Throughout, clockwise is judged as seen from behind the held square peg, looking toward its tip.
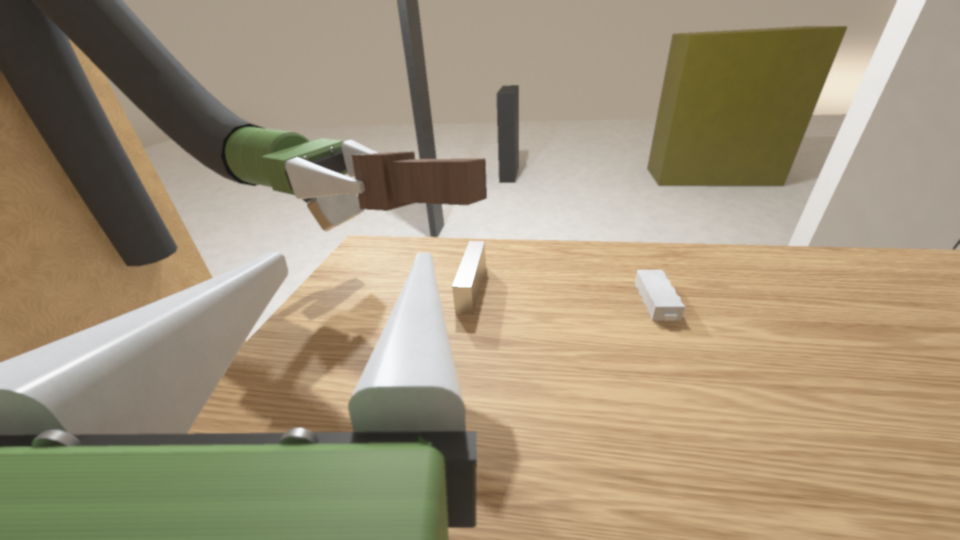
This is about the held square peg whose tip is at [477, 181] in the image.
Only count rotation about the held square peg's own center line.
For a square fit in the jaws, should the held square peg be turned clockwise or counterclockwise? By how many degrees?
clockwise, 12°
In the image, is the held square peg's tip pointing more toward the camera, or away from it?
toward
